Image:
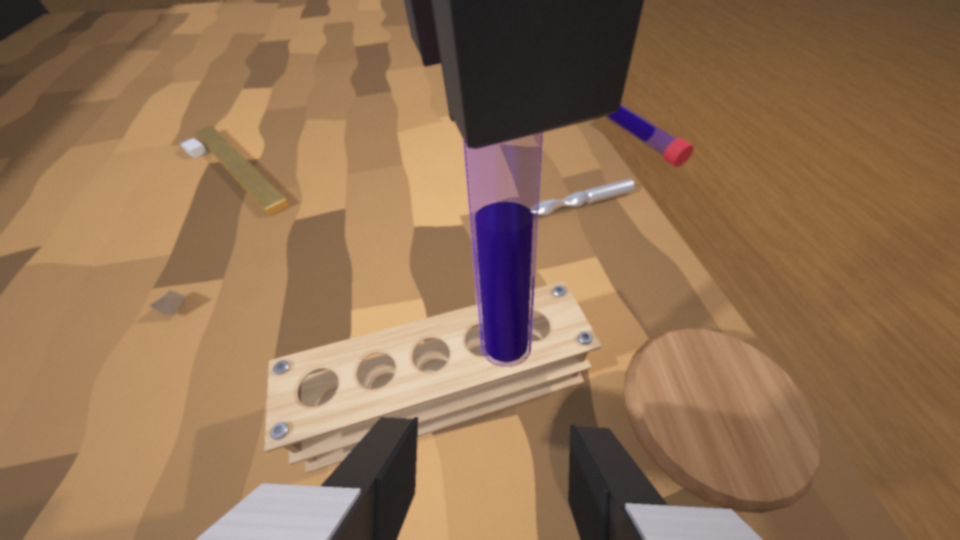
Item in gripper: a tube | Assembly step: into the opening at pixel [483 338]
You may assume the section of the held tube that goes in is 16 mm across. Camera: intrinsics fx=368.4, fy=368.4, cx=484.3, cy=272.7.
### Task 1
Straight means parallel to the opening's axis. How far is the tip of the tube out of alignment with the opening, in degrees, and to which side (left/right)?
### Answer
3 degrees, right

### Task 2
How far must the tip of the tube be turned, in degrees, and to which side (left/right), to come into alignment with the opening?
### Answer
3 degrees, left

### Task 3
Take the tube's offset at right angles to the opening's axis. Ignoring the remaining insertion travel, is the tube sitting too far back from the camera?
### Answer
No.

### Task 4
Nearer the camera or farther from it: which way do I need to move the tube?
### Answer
Farther from it.

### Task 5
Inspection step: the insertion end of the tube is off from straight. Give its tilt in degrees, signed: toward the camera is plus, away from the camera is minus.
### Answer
11°

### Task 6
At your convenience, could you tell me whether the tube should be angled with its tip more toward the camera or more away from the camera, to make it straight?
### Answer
Away

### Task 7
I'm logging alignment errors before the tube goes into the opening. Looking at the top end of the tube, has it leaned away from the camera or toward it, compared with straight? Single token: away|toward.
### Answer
away

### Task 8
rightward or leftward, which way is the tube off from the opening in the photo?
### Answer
rightward

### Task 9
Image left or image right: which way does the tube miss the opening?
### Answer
Image right
